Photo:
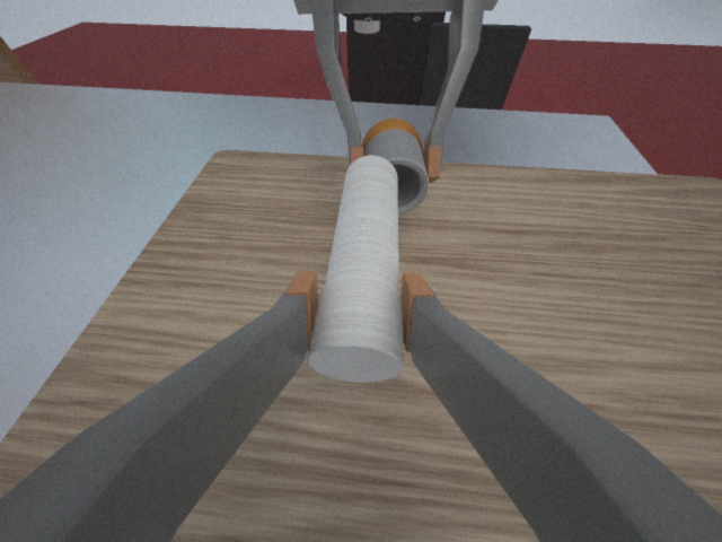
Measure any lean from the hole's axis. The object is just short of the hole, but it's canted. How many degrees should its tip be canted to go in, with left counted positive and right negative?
+4°
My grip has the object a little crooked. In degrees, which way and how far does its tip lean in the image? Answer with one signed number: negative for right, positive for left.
-4°
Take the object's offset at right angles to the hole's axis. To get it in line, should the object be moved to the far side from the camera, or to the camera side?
To the far side from the camera, 10 mm.
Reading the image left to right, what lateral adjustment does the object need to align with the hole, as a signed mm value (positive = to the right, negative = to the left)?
+15 mm
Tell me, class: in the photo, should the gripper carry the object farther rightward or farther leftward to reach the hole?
It should carry it farther rightward.
